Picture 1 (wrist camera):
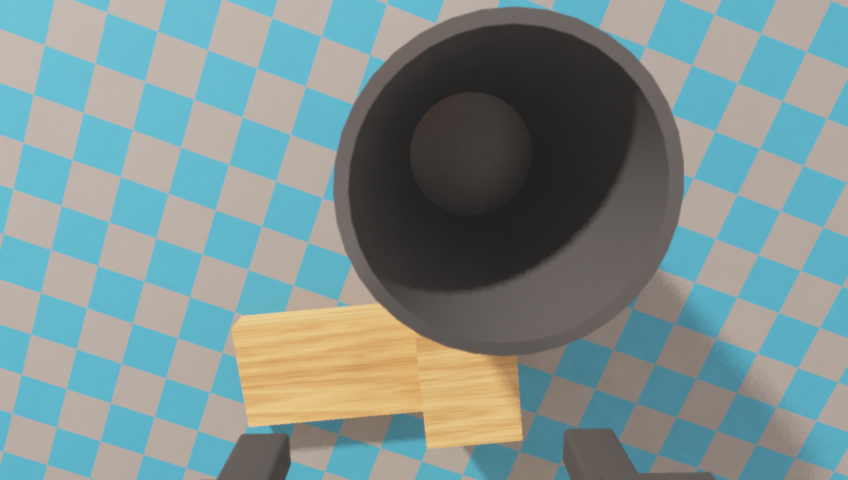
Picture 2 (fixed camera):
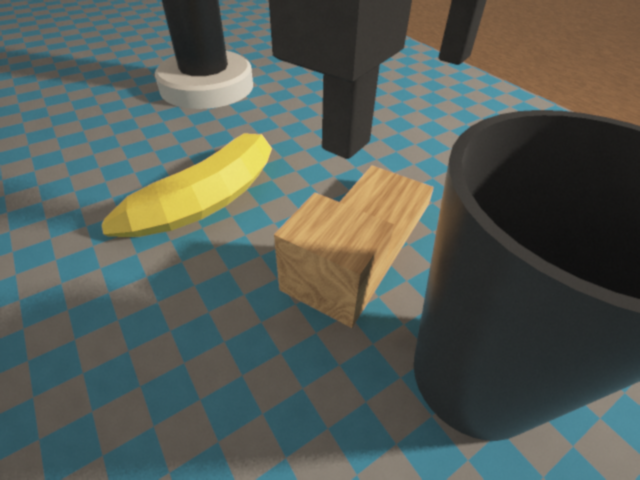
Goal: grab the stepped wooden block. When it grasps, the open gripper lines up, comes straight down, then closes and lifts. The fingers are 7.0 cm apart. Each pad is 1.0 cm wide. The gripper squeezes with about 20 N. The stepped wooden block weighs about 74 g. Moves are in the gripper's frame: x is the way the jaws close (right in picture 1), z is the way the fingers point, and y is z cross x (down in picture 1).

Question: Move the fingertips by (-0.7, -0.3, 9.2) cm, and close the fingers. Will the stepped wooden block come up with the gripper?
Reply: No.

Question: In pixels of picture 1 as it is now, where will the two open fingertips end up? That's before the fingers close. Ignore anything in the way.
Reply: (322, 315) and (494, 313)

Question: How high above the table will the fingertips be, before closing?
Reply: 1.7 cm
